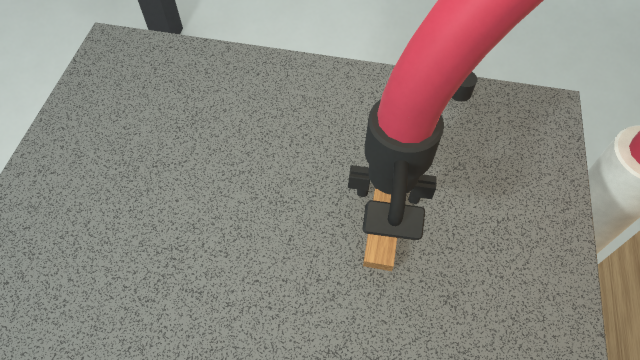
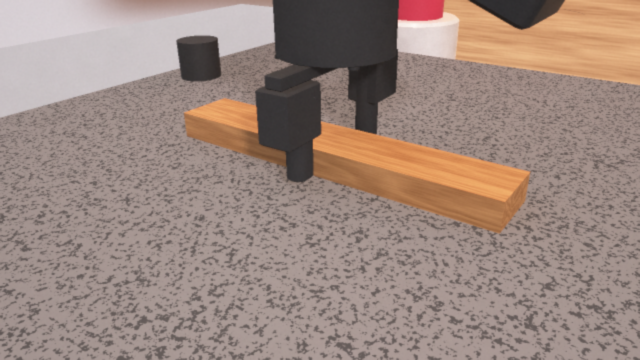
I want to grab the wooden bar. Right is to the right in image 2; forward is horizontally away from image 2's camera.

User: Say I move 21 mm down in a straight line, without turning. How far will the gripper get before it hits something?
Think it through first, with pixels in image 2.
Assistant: Path of the gripper's tip: (336, 153) to (336, 190)
Height above the table: 6 mm to -15 mm
After 7 mm, a finger hits the table at (307, 192).
Answer: About 7 mm
